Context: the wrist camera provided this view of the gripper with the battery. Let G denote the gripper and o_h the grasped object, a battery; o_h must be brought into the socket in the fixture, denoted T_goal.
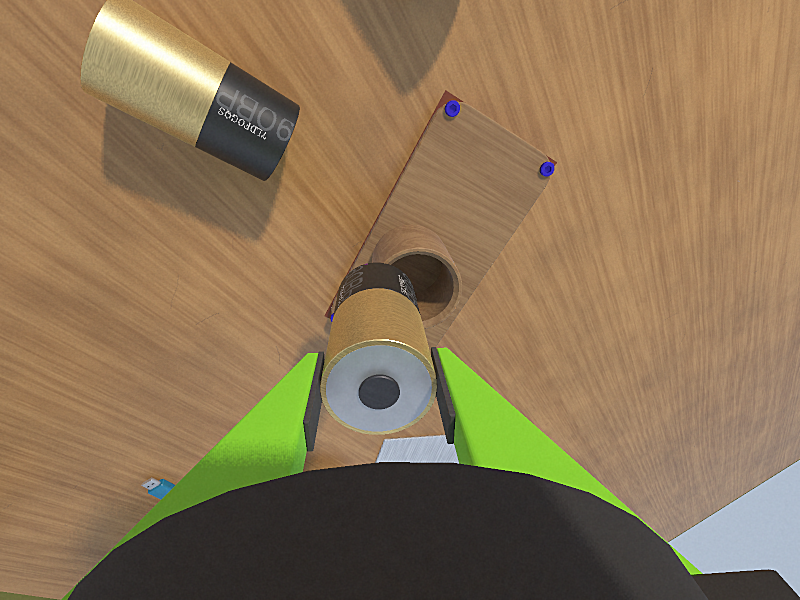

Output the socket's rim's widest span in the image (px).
75 px
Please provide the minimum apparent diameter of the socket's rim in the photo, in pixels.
67 px
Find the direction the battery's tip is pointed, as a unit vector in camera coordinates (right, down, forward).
[-0.06, -0.40, 0.92]
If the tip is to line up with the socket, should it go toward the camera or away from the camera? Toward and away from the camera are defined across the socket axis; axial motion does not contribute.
away
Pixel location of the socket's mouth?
(417, 291)
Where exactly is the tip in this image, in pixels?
(376, 298)
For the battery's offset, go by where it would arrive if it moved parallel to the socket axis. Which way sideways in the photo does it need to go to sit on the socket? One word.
right
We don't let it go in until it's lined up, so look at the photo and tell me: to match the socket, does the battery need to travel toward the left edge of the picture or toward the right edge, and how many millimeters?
Toward the right edge, 18.2 mm
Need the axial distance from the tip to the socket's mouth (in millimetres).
7.2 mm
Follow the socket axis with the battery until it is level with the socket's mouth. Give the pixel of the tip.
(376, 291)
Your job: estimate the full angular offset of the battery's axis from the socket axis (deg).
1°
